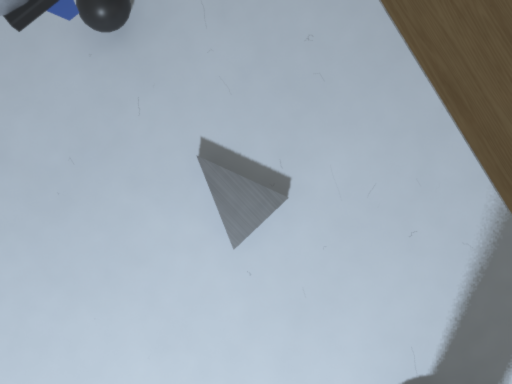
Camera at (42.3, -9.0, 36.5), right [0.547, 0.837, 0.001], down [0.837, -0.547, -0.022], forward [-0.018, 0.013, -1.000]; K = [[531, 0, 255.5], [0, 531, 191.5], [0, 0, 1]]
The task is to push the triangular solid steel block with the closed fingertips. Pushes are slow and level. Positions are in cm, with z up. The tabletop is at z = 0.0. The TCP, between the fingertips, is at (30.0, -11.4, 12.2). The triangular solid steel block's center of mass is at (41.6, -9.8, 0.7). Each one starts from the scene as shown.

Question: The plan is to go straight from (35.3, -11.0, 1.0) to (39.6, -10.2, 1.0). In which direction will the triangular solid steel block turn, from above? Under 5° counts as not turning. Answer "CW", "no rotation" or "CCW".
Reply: no rotation

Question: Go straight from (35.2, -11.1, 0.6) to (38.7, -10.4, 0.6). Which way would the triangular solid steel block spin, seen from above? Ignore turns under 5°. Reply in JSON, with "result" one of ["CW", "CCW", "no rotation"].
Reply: {"result": "no rotation"}
